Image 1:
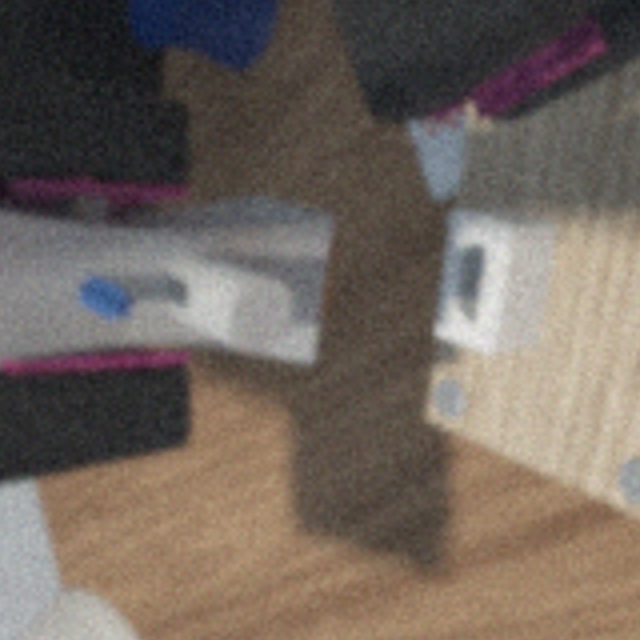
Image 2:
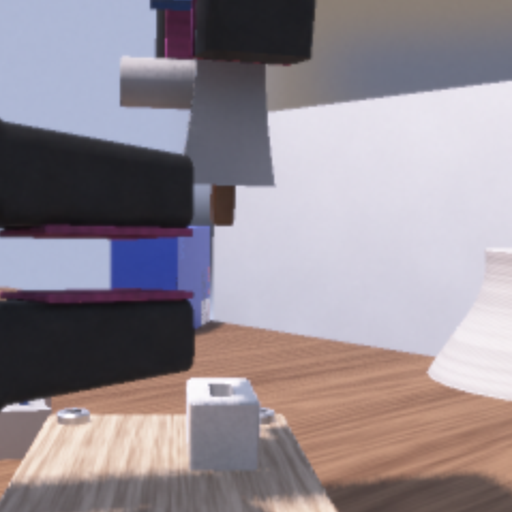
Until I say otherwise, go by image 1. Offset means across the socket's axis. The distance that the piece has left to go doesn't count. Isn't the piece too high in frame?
Yes

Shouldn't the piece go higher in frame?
No

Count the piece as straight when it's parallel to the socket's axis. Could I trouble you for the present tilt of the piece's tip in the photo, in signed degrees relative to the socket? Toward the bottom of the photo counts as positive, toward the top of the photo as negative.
+3°

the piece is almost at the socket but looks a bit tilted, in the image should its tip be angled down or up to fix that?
its tip should be angled up.

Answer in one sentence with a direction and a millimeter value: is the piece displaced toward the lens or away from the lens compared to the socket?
It is displaced 1 mm toward the lens.

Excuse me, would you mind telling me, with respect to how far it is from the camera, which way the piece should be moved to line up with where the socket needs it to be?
Farther from the camera
